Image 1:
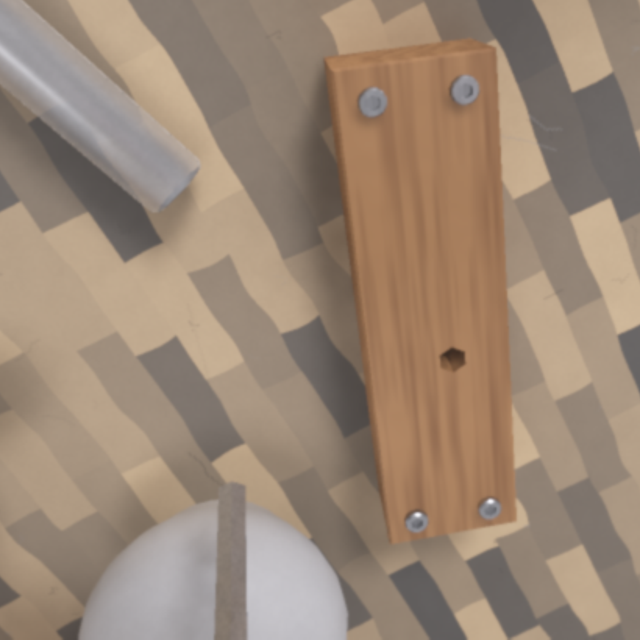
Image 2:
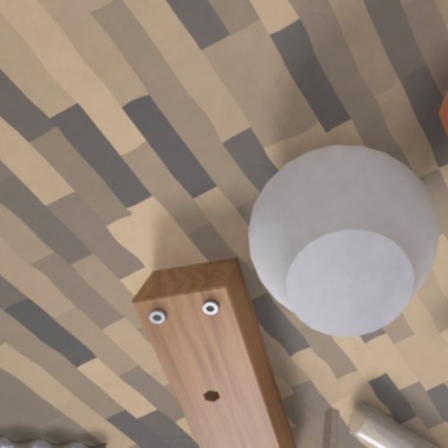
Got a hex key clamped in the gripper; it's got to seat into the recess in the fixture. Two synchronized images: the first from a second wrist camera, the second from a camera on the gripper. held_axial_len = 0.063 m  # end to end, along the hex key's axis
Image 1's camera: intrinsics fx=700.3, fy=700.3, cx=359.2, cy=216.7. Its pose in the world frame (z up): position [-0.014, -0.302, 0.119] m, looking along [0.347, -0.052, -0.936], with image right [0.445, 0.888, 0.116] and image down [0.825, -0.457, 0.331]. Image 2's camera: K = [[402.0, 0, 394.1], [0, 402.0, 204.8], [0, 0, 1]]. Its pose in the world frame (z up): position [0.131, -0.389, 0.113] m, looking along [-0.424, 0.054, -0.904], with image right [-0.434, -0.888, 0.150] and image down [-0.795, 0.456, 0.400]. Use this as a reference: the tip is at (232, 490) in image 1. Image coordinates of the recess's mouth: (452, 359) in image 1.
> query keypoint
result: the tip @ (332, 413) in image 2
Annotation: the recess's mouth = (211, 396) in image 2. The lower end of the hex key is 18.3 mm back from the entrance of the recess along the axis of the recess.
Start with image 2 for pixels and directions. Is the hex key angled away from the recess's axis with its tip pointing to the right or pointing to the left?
Right
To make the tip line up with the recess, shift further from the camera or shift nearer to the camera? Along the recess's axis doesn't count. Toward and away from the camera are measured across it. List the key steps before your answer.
Image 2: tip at (332, 413), recess at (211, 396)
Image 1: tip at (232, 490), recess at (452, 359)
Let g be the gap along the axis, d the offset away from image 2's camera, and s the offset to the right in image 2
s ≈ 34.4 mm
In image 2 it looks -0.1 mm out along the axis: 0.76 g + 0.65 d - 0.1 s = -0.1
In image 1 it looks 4.0 mm out along the axis: 0.56 g - 0.66 d - 0.5 s = 4.0
Solving: g = 18.5 mm, d = -16.5 mm
Answer: Further
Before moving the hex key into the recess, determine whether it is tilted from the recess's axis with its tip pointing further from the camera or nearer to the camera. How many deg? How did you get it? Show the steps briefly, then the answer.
If it were straight, the hex key would be seen about 51° from end-on
It's seen about 41° from end-on
Its back end leans 51 - 41 = 10° nearer to the camera, so its tip points further from the camera
Answer: Further, 10°
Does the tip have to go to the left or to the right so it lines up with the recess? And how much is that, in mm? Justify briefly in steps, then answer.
Tip at (332, 413), recess at (211, 396)
Gap along the axis ≈ 18.3 mm
Pushed straight in, it lands at (331, 362)
Its miss has a component of 113.9 px to the right
Scale that way ≈ 3.31 px/mm
Offset = 113.9 / 3.31 = 34.4 mm
Answer: Left, 34.4 mm
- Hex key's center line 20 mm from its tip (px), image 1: (231, 625)
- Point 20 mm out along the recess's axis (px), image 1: (485, 431)
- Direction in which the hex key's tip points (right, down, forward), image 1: [-0.15, -0.49, 0.86]
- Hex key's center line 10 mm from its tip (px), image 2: (330, 443)
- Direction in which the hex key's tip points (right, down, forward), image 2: [-0.12, -0.23, 0.97]
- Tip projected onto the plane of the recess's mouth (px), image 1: (238, 415)
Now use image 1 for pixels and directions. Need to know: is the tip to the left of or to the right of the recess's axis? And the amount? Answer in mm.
Left, 38.0 mm
